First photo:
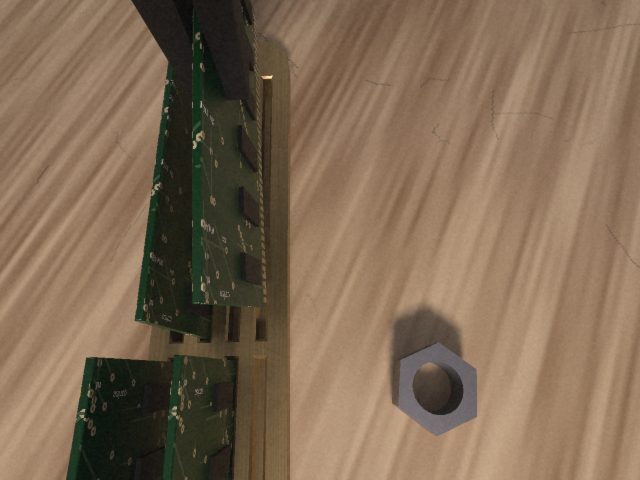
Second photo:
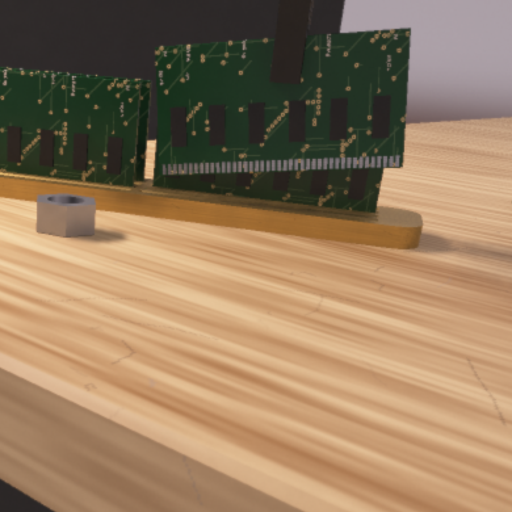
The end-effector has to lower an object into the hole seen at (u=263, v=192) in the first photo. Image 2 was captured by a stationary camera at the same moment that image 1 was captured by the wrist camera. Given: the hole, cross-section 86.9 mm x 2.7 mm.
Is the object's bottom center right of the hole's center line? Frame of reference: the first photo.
Yes

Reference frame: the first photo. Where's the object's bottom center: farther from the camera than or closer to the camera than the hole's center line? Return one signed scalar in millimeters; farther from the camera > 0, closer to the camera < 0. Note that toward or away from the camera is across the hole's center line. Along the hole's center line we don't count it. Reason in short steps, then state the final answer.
The first photo: bottom at [258, 151], hole at [263, 192]
The second photo: bottom at [276, 171], hole at [254, 204]
Let g be the gap along the axis, d the offset away from the first photo's camera, and s the offset to the right in the first photo
s ≈ 2.3 mm
In the first photo it looks 11.1 mm out along the axis: 0.46 g + 0.89 d - 0.02 s = 11.1
In the second photo it looks 12.3 mm out along the axis: 0.98 g + 0.03 d - 0.17 s = 12.3
Solving: g = 12.8 mm, d = 5.9 mm
So: 5.9

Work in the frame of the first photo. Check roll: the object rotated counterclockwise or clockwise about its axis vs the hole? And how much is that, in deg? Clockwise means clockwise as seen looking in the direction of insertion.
Counterclockwise, 2°

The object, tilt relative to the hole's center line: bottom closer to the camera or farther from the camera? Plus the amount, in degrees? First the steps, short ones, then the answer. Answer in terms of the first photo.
If it were straight, the object would be seen about 33° from end-on
It's seen about 27° from end-on
Its tail end leans 33 - 27 = 6° closer to the camera, so its bottom points farther from the camera
So: Farther, 6°
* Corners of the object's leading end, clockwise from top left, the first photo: [251, 24], [256, 24], [266, 299], [260, 299]
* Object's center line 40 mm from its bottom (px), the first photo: [205, 59]
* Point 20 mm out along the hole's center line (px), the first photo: [251, 158]
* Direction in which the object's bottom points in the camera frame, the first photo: [0.08, 0.19, 0.98]
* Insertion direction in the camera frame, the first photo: [0.02, 0.32, 0.95]
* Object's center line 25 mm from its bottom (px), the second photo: [277, 97]
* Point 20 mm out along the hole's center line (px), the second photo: [262, 148]
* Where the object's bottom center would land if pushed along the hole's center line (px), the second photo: [271, 207]
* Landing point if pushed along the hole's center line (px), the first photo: [265, 173]

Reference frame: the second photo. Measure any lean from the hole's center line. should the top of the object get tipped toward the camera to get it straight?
yes

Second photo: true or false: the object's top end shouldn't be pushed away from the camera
true

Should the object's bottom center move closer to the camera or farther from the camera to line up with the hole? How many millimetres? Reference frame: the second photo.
Farther, 1.1 mm
